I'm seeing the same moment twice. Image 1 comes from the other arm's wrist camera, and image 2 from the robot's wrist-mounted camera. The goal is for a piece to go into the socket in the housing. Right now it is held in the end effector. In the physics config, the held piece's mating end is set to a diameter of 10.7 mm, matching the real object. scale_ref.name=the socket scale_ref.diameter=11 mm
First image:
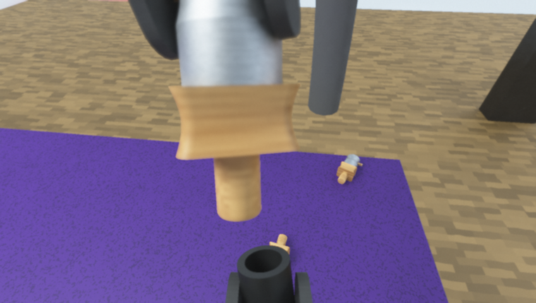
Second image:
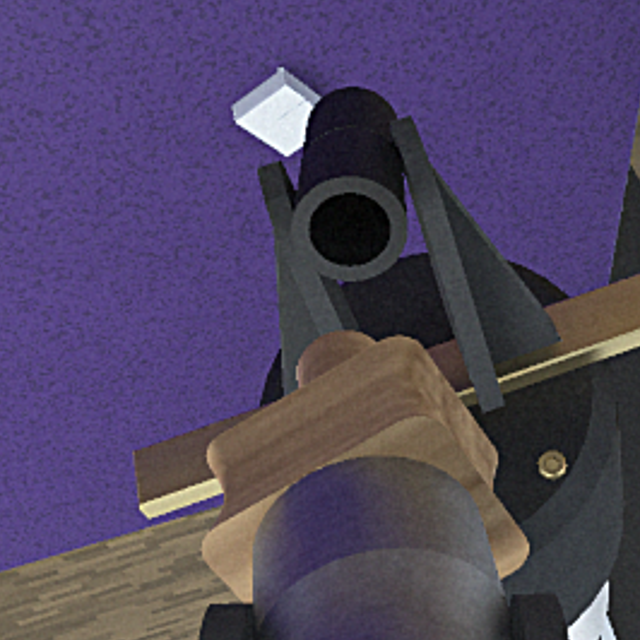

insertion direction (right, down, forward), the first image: [0.12, 0.97, 0.22]
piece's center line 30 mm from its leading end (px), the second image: [369, 548]
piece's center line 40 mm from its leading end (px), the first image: [230, 37]
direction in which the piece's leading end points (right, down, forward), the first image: [0.02, 0.97, 0.24]

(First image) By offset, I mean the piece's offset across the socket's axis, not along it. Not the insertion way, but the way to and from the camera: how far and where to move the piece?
7.3 mm farther from the camera

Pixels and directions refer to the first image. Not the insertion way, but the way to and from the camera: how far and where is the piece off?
7.3 mm too close to the camera
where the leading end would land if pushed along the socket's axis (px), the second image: [345, 285]
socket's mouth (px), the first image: [263, 260]
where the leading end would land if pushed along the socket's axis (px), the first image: [250, 279]
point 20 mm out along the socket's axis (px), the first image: [254, 195]
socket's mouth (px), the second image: [349, 230]
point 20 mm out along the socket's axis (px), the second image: [347, 307]
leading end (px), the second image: [342, 367]

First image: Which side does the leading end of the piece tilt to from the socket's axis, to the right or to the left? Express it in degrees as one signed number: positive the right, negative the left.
-5.6

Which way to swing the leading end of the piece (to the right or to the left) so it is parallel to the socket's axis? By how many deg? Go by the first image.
right, 5.6 deg
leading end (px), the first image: [239, 211]

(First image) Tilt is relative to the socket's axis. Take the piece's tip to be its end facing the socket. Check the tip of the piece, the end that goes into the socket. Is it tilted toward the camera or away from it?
Away from it

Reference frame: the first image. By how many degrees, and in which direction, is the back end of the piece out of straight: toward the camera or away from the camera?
2.3°, toward the camera
